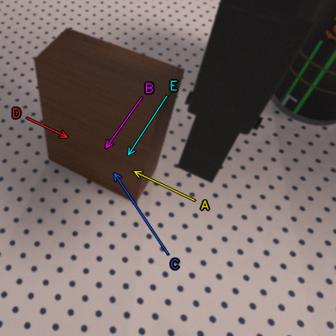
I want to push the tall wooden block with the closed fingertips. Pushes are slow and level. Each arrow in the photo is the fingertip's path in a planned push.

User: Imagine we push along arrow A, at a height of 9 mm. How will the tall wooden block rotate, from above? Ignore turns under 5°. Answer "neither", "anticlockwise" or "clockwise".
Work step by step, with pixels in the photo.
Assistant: The push goes from (194, 200) to (134, 171).
In the photo, it goes mostly left.
The center of mass is at (104, 122). Projected to the push's height, it's at (102, 156).
The push's line passes through the center of mass.
Pushing left, through the center of mass, slides it with almost no turn.
Answer: neither
